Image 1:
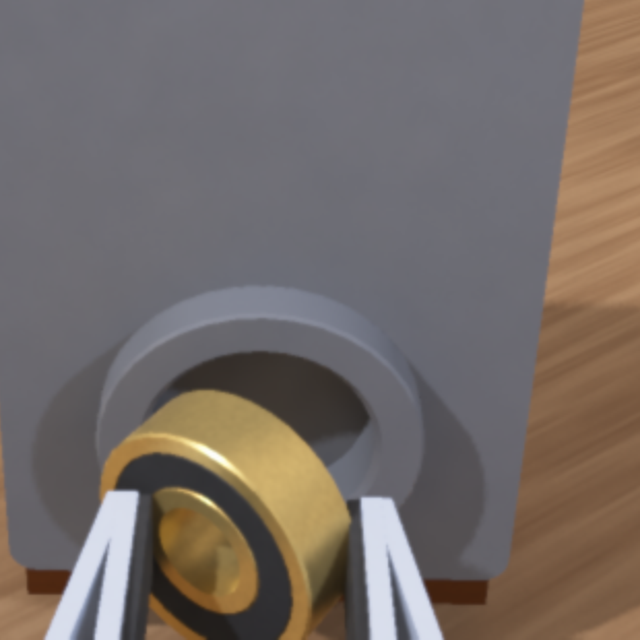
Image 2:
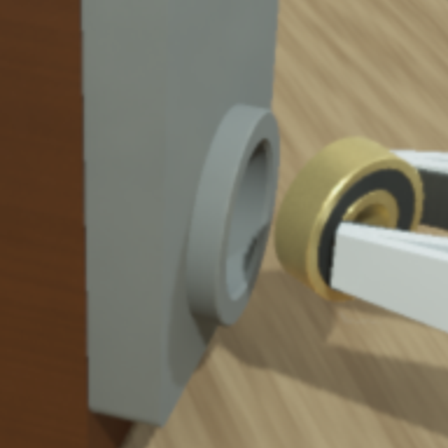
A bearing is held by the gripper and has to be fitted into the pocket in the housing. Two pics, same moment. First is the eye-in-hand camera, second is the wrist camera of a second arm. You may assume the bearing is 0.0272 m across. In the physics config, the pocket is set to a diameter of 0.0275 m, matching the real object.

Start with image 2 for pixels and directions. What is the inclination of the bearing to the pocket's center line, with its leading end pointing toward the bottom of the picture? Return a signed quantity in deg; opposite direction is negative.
-16
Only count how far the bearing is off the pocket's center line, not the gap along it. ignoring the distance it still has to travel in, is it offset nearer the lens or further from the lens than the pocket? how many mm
nearer the lens, 4.5 mm
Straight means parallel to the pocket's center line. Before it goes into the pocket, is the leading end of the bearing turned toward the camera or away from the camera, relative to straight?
away
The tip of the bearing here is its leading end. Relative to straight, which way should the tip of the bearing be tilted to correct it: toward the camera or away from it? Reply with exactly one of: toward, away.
toward
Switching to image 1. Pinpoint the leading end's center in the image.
(247, 503)
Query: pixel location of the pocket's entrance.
(260, 449)
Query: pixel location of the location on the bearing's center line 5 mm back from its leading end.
(219, 531)
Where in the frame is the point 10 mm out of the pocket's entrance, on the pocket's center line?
(258, 512)
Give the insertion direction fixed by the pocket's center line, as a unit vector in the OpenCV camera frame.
[0.01, -0.42, 0.91]
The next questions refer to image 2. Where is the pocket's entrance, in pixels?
(250, 219)
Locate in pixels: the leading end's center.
(333, 209)
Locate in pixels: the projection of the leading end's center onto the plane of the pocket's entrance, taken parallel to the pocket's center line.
(250, 193)
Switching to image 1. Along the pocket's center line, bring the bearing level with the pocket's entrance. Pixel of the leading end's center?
(250, 408)
